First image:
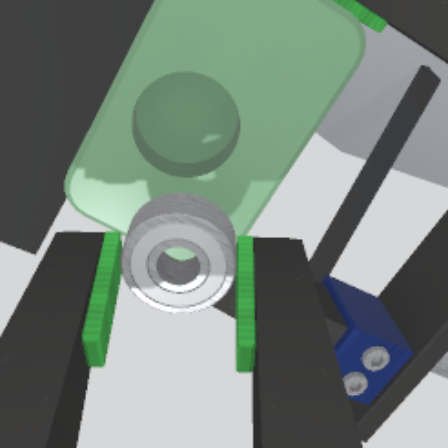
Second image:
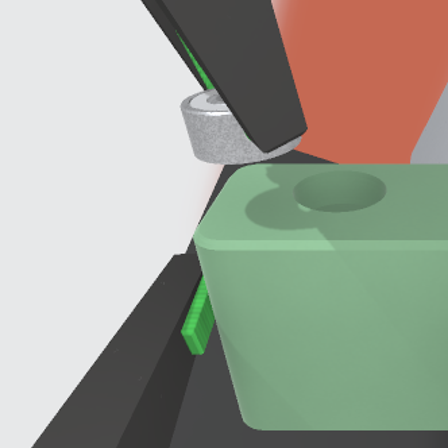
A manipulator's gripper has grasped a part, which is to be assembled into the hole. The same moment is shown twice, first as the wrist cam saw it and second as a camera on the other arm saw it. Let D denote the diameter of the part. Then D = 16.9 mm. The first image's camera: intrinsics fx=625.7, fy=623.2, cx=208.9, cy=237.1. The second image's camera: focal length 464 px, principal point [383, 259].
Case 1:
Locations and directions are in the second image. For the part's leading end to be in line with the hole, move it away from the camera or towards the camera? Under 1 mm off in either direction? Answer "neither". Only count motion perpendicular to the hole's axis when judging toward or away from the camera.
away

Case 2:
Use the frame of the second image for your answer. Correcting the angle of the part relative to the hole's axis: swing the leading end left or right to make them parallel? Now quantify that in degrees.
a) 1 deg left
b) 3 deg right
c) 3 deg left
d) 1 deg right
c

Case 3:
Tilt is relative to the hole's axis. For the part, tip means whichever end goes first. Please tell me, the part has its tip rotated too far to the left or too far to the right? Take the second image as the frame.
Too far to the right.
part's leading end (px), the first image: [181, 242]
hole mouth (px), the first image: [186, 126]
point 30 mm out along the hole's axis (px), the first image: [178, 194]
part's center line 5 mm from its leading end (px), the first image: [179, 258]
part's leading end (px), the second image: [248, 143]
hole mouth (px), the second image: [339, 189]
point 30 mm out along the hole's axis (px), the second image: [329, 8]
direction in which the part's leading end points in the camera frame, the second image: [0.05, 0.83, 0.56]
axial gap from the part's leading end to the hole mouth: 11.5 mm
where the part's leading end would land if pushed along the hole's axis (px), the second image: [259, 207]
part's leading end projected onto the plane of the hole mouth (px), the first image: [184, 213]
